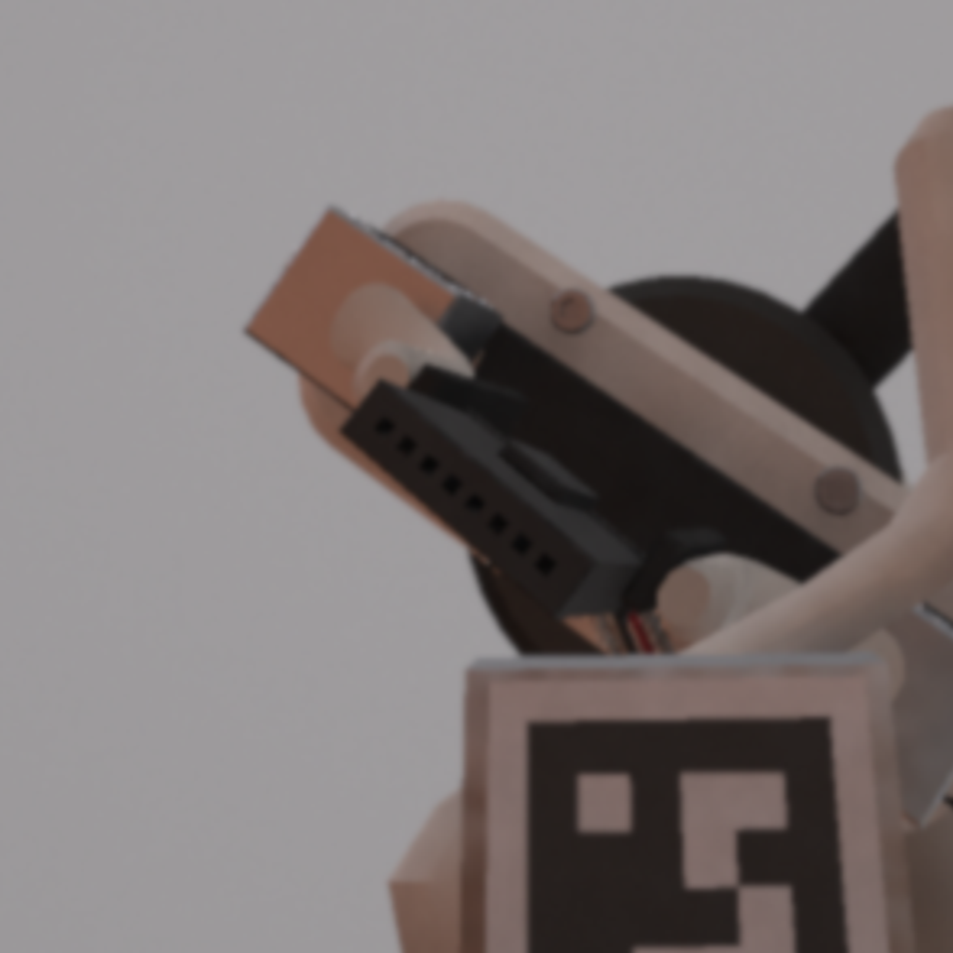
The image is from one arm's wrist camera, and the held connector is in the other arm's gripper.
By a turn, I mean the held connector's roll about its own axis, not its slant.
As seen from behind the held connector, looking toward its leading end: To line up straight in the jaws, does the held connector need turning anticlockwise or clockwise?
clockwise
